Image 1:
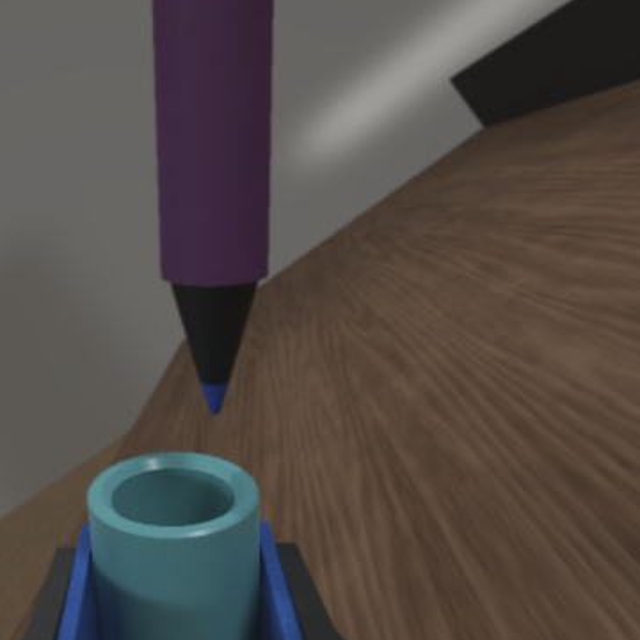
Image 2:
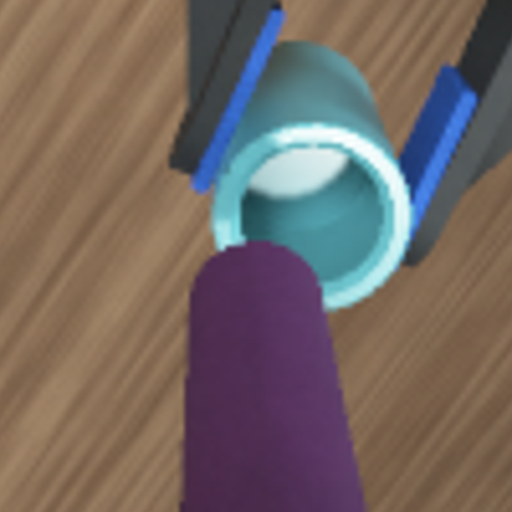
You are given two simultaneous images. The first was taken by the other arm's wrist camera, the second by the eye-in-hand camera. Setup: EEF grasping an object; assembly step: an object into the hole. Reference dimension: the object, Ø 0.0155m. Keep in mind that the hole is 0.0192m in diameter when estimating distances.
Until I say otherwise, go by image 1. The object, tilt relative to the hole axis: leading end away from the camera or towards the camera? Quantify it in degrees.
away, 2°

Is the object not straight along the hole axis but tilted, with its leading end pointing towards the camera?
no

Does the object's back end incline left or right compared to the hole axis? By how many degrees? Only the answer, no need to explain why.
right, 1°

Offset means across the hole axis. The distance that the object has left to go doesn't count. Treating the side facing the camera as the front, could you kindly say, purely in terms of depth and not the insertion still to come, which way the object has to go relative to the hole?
Toward the front

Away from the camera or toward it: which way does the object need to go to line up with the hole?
toward

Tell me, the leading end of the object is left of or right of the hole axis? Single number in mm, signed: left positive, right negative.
-7.1

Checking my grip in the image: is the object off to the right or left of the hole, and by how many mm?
Right, 7.1 mm
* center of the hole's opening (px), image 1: [171, 487]
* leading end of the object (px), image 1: [214, 412]
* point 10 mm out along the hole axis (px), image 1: [169, 428]
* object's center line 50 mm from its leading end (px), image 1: [212, 67]
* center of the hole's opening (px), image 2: [311, 219]
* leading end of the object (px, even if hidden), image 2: [251, 251]
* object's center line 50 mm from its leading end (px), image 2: [263, 394]
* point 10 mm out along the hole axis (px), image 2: [316, 243]
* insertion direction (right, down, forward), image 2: [0.04, -0.24, 0.97]
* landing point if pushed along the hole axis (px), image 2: [250, 225]
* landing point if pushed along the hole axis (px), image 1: [216, 474]

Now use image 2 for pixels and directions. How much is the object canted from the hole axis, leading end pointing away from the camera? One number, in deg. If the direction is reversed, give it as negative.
2

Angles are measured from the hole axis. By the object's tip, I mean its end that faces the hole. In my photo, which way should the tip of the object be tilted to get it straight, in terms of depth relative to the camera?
Toward the camera
